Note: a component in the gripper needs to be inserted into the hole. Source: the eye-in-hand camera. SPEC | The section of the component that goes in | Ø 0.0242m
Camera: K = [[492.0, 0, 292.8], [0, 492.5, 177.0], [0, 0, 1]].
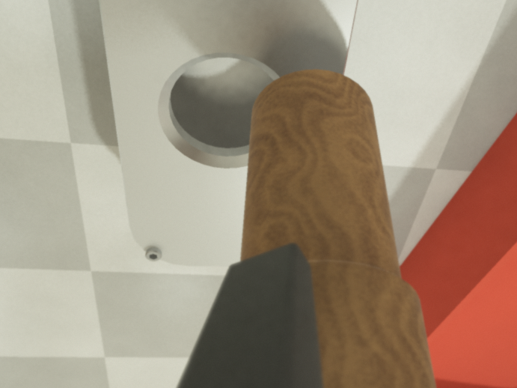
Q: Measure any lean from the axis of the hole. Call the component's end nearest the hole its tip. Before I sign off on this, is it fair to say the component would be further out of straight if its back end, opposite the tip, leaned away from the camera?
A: Yes
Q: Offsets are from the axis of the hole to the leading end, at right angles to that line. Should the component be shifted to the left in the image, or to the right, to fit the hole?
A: It should be shifted to the left.
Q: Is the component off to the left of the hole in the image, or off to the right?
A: It's off to the right.
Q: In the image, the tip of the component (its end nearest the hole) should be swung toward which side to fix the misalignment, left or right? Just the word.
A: left
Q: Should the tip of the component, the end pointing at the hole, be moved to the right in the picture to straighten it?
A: No
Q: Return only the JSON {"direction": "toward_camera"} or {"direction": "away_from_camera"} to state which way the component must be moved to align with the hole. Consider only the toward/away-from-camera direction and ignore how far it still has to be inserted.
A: {"direction": "away_from_camera"}
